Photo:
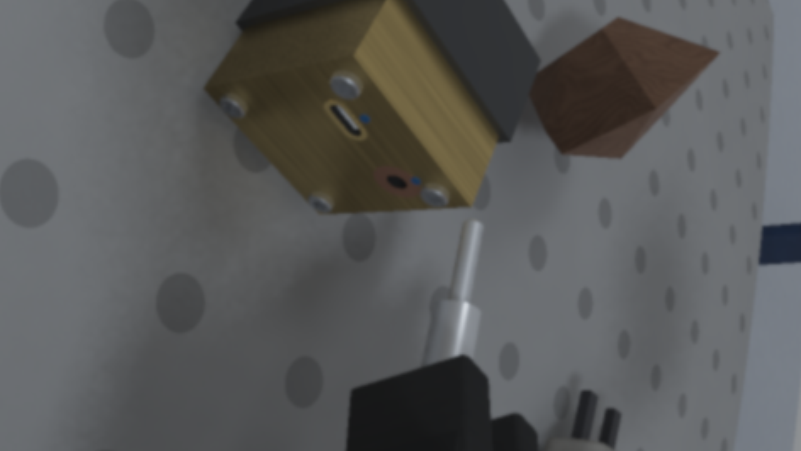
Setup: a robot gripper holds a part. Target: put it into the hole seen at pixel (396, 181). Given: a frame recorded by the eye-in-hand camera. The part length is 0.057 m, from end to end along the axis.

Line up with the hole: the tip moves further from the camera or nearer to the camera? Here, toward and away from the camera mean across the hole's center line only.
Further
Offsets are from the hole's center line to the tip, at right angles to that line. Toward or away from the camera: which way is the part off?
Toward the camera
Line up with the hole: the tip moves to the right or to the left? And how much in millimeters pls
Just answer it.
Left, 17 mm
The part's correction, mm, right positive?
-17 mm
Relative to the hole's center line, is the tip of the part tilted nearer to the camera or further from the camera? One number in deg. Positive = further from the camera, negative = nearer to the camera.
-3
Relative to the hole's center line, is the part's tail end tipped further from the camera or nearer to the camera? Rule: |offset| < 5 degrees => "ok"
ok
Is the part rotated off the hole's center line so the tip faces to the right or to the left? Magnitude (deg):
Left, 10 degrees
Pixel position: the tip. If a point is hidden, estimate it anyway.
[473, 222]
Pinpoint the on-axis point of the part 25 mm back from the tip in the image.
[450, 345]
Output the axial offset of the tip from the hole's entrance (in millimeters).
7 mm
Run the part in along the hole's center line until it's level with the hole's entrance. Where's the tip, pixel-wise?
[484, 194]
